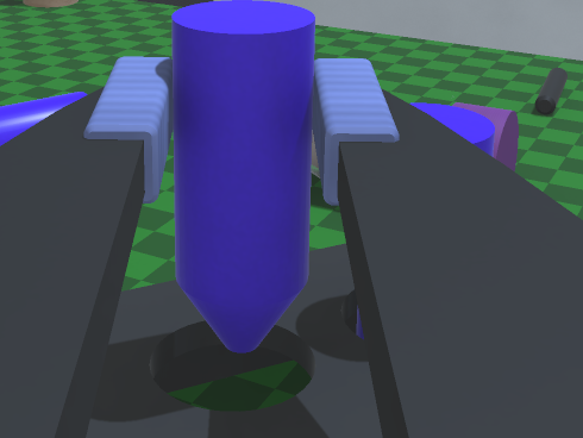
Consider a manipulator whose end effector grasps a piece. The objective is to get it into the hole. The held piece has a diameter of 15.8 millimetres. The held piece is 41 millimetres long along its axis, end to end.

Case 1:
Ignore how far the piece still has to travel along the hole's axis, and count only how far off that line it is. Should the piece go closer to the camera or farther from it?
Closer

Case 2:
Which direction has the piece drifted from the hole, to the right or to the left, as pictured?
It has drifted to the right.
